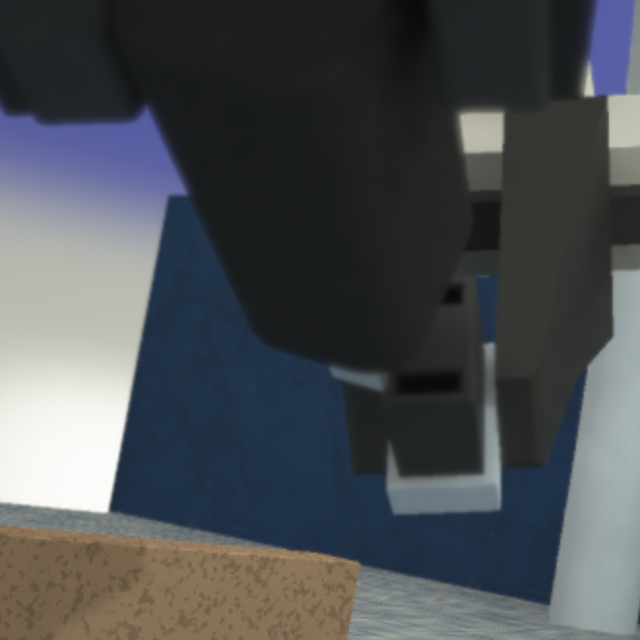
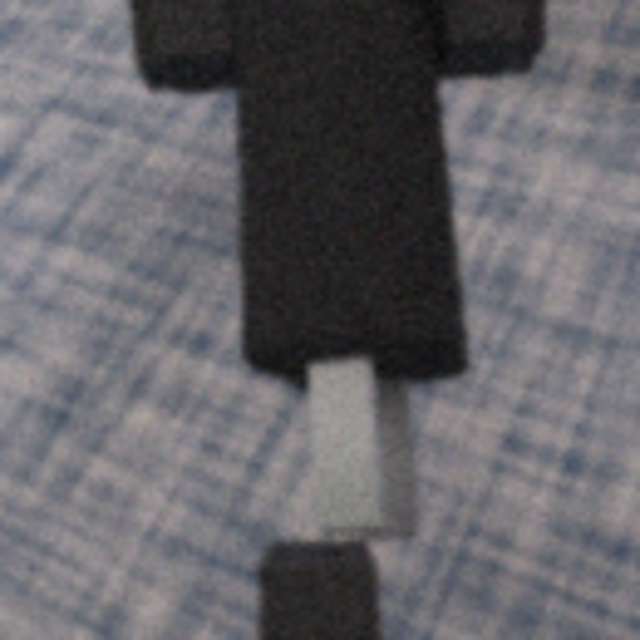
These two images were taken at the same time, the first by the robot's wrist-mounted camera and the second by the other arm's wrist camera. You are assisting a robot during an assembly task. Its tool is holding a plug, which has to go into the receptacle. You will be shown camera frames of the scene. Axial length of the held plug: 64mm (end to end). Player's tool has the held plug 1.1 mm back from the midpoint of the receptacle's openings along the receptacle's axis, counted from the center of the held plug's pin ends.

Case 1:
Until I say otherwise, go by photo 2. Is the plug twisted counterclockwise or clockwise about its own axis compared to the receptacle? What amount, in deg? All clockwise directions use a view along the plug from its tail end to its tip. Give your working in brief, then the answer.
Across its tip, its midline runs from [342, 537] to [403, 533]
Matched to the receptacle, that would run from [340, 537] to [404, 534]
So it's rolled about 20° clockwise
So: 20 degrees clockwise
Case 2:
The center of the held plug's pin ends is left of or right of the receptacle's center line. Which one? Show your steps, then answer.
Tip at [372, 535], receptacle at [316, 549]
Gap along the axis ≈ 1.1 mm
Pushed straight in, it lands at [373, 547]
Its miss has a component of 56.5 px right
Scale that way ≈ 10.26 px/mm
Offset = 56.5 / 10.26 = 5.5 mm
So: right
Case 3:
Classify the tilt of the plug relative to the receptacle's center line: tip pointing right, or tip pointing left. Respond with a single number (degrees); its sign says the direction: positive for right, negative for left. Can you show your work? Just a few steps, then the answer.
Tip at [372, 535]
50 mm back along its center line: [341, 76]
If it were straight, that would be at [347, 53]
The difference has a component of 6.2 px left
At about 8.79 px/mm, that's 6.2 / 8.79 = 0.7 mm
Its tail end leans asin(0.7 / 50) = 1° that way, so its tip points right
So: 1
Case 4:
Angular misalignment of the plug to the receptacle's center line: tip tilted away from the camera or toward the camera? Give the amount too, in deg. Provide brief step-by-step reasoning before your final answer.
If it were straight, the plug would be seen about 85° from end-on
It's seen about 93° from end-on
Its tail end leans 93 - 85 = 8° away from the camera, so its tip points toward the camera
So: 8 degrees toward
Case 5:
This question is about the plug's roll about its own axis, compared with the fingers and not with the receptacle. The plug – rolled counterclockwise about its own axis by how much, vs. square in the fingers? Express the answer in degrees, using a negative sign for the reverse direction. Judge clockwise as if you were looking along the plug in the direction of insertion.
-20
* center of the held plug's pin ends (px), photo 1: [381, 333]
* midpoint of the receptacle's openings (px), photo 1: [428, 337]
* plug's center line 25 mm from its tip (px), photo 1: [348, 219]
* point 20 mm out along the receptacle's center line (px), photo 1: [408, 228]
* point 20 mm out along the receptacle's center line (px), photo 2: [308, 340]
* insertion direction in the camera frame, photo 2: [0.04, 0.96, -0.29]
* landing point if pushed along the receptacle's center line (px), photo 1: [382, 339]
